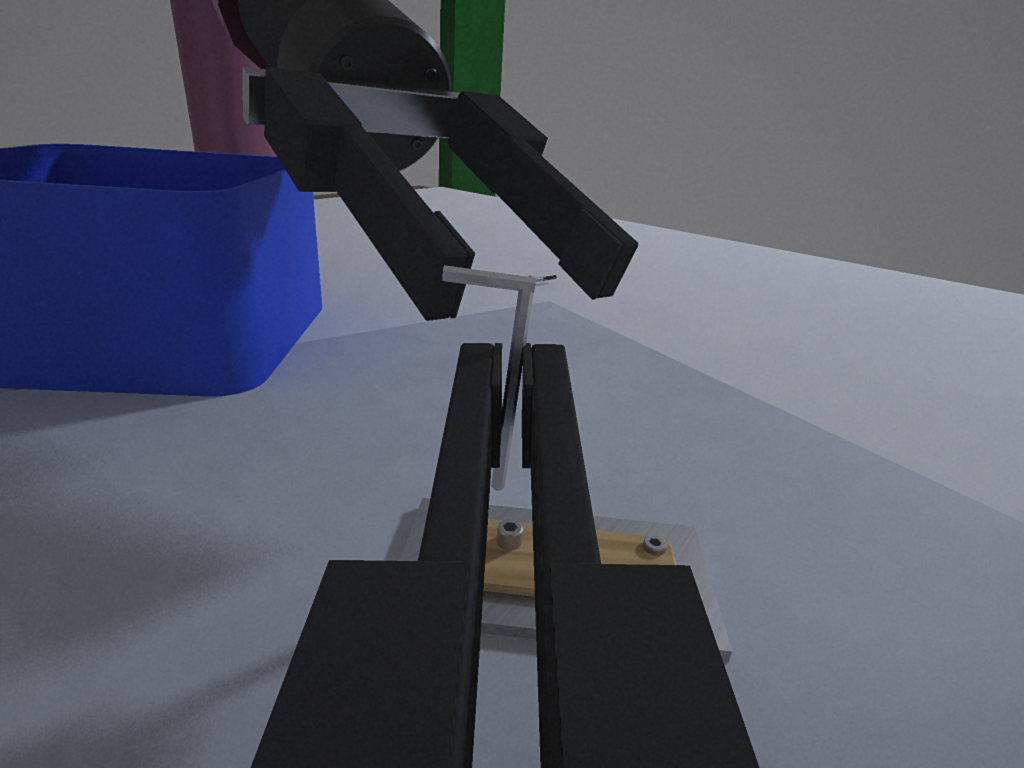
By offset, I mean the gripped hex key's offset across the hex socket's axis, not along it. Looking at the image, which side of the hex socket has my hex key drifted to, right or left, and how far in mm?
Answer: Left, 4.1 mm
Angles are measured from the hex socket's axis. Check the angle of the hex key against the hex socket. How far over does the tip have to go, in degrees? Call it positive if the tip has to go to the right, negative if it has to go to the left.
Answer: +4°
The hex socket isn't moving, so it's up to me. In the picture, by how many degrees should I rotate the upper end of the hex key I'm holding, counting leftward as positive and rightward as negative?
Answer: 4°
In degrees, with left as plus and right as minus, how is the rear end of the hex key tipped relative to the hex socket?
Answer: -4°
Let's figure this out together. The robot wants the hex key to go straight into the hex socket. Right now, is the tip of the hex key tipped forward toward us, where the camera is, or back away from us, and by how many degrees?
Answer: Forward toward us, 4 degrees.
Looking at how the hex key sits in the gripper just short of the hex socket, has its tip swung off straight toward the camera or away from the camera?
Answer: Its tip has swung 4° toward the camera.
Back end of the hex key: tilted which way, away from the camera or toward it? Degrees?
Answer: Away from the camera, 4°
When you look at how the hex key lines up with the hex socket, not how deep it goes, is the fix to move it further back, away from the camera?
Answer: Yes
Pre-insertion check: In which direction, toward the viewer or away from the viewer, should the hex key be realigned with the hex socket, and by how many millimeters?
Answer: Away from the viewer, 1.4 mm
